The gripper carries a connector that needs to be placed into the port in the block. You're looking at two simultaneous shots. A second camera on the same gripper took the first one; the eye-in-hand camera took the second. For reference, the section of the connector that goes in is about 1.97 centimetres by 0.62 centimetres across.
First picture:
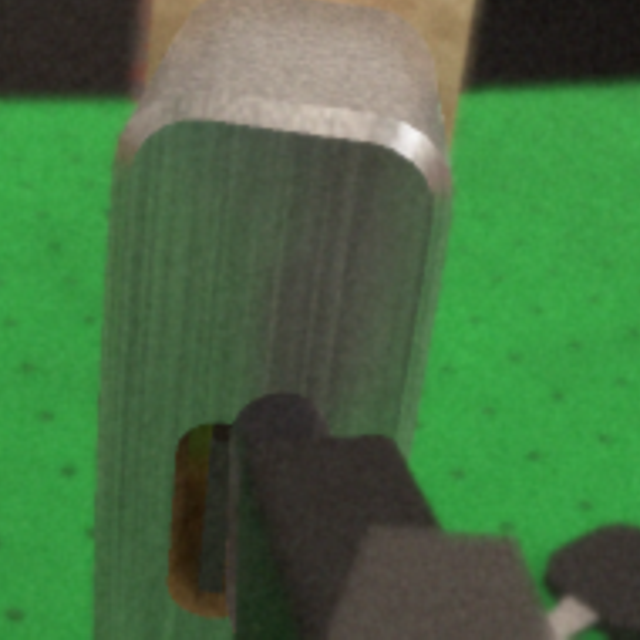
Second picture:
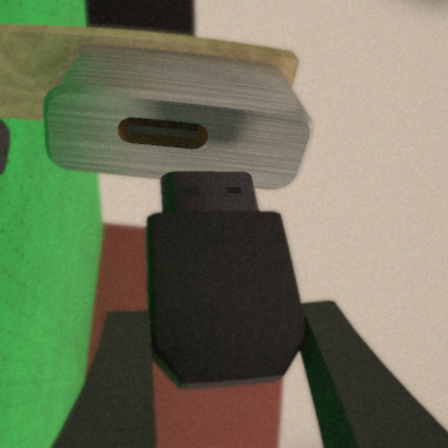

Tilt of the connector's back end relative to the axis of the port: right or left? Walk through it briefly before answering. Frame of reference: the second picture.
Tip at (206, 179)
30 mm back along its center line: (225, 317)
If it were straight, that would be at (218, 296)
The difference has a component of 8.9 px right
At about 6.1 px/mm, that's 8.9 / 6.1 = 1.5 mm
Its back end leans asin(1.5 / 30) = 3° that way, so its tip points left
Answer: Right
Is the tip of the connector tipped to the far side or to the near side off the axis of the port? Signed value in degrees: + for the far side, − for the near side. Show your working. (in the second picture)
Tip at (206, 179)
30 mm back along its center line: (225, 317)
If it were straight, that would be at (218, 296)
The difference has a component of 26.4 px to the far side
At about 3.52 px/mm, that's 26.4 / 3.52 = 7.5 mm
Its back end leans asin(7.5 / 30) = 14° that way, so its tip points to the near side
Answer: -14
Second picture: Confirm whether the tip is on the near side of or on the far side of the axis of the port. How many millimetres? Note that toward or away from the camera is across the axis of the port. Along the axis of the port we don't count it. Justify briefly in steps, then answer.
The second picture: tip at (206, 179), port at (162, 133)
The first picture: tip at (274, 517), port at (215, 526)
Let g be the gap along the axis, d the offset away from the second picture's camera, and s the offset to the right in the second picture
s ≈ 8.8 mm
In the second picture it looks 9.5 mm out along the axis: 0.51 g + 0.86 d - 0.08 s = 9.5
In the first picture it looks -1.3 mm out along the axis: 0.64 g - 0.19 d - 0.74 s = -1.3
Solving: g = 9.9 mm, d = 6.0 mm
Answer: 6.0 mm to the far side
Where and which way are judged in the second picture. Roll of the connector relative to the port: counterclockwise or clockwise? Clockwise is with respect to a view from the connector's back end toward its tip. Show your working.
Across its tip, its midline runs from (160, 179) to (250, 179)
Matched to the port, that would run from (160, 178) to (250, 181)
So it's rolled about 3° counterclockwise
Answer: Counterclockwise
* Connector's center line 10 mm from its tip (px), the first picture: (305, 609)
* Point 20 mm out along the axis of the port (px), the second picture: (161, 189)
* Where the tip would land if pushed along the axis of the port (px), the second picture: (203, 153)
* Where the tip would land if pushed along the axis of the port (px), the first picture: (283, 434)
